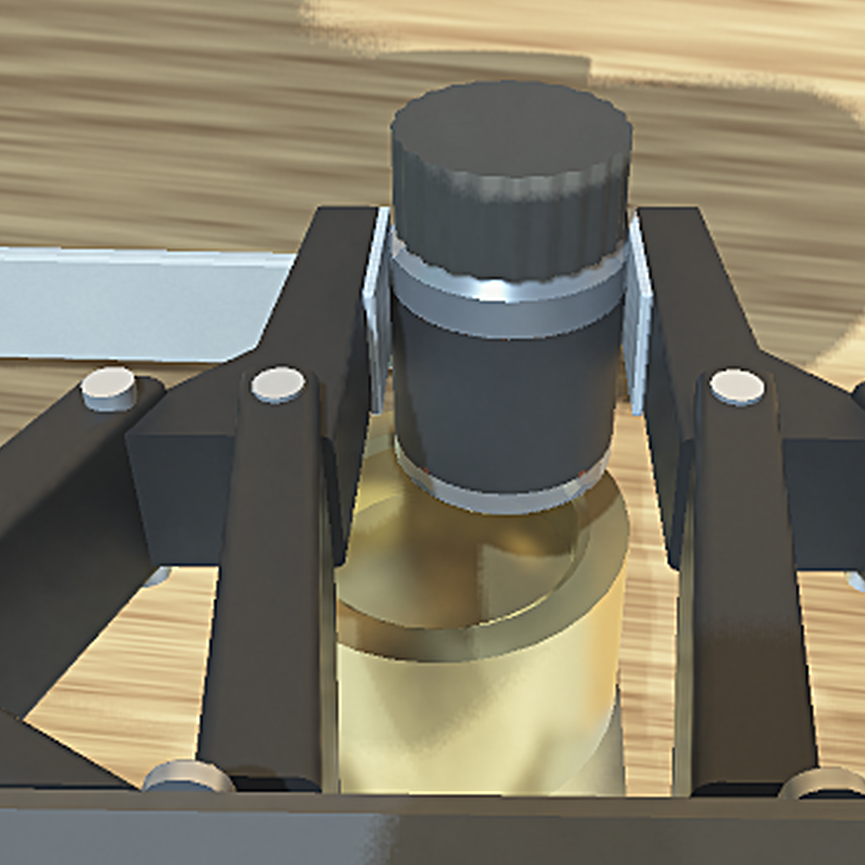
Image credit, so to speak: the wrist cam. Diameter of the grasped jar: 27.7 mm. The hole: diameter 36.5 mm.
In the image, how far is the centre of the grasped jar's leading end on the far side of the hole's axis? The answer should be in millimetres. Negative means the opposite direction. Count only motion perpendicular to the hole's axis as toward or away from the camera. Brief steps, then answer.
Leading end at (502, 452), hole at (442, 517)
Gap along the axis ≈ 10.5 mm
Pushed straight in, it lands at (502, 513)
Its miss has a component of 2.9 px away from the camera
Scale that way ≈ 5.09 px/mm
Offset = 2.9 / 5.09 = 0.6 mm
Answer: +0.6

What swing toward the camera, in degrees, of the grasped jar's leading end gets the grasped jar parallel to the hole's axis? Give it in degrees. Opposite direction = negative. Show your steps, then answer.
Leading end at (502, 452)
30 mm back along its center line: (508, 250)
If it were straight, that would be at (505, 250)
The difference has a component of 0.2 px toward the camera
At about 4.27 px/mm, that's 0.2 / 4.27 = 0.0 mm
Its back end leans asin(0.0 / 30) = 0° that way
Answer: 0

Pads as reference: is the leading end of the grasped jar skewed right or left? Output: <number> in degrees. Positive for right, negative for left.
-1

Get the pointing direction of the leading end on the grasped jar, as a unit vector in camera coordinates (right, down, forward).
[-0.01, 0.84, 0.54]
